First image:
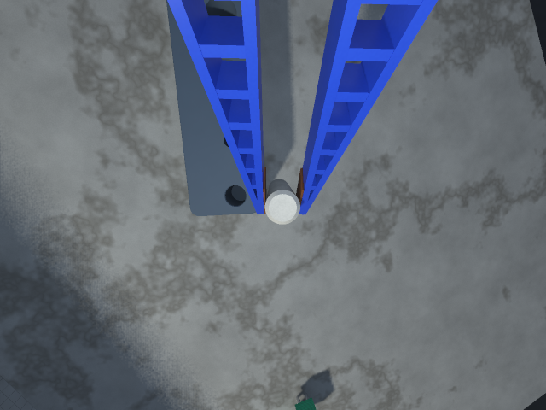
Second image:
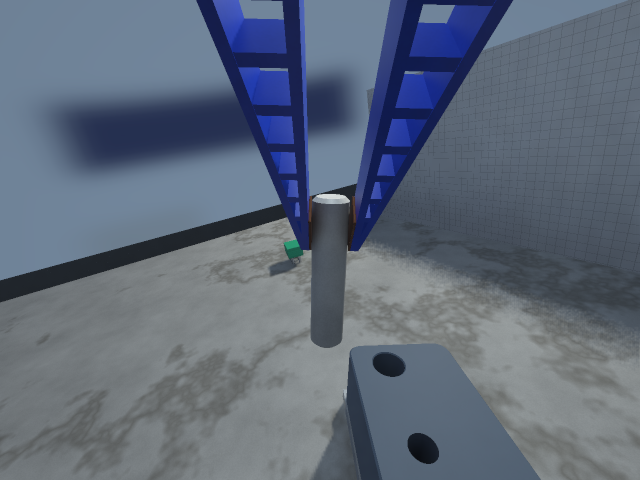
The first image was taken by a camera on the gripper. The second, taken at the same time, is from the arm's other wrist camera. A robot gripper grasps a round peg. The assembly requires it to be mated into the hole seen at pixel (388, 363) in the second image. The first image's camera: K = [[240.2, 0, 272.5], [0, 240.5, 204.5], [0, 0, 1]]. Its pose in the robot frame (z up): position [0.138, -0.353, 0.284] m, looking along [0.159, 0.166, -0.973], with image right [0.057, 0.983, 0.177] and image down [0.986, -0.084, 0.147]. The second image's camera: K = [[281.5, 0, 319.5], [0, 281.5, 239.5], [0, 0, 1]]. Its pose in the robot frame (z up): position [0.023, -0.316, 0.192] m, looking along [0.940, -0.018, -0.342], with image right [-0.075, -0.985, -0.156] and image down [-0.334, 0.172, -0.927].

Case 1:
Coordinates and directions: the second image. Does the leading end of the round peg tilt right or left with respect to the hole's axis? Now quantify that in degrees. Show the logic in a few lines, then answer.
Leading end at [326, 339]
50 mm back along its center line: [329, 260]
If it were straight, that would be at [329, 261]
The difference has a component of 0.4 px left
At about 1.89 px/mm, that's 0.4 / 1.89 = 0.2 mm
Its back end leans asin(0.2 / 50) = 0° that way
Answer: 0°
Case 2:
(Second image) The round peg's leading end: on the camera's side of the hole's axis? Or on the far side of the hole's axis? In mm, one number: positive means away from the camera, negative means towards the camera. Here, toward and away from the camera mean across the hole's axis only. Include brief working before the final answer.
Leading end at [326, 339], hole at [388, 363]
Gap along the axis ≈ 25.5 mm
Pushed straight in, it lands at [325, 373]
Its miss has a component of 20.1 px towards the camera
Scale that way ≈ 1.19 px/mm
Offset = 20.1 / 1.19 = 16.9 mm
Answer: -16.9
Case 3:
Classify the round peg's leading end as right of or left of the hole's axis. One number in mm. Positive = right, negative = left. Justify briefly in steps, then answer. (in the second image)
Leading end at [326, 339], hole at [388, 363]
Gap along the axis ≈ 25.5 mm
Pushed straight in, it lands at [325, 373]
Its miss has a component of 62.6 px left
Scale that way ≈ 1.61 px/mm
Offset = 62.6 / 1.61 = 38.9 mm
Answer: -38.9
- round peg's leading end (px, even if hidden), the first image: [278, 189]
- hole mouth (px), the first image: [235, 195]
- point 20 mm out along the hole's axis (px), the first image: [232, 198]
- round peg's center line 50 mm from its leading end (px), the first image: [280, 198]
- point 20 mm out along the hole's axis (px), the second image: [392, 338]
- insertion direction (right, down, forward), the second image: [-0.02, 0.94, 0.33]
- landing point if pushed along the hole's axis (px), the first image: [278, 186]
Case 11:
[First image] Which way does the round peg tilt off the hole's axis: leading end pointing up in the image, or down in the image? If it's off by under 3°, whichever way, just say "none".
none
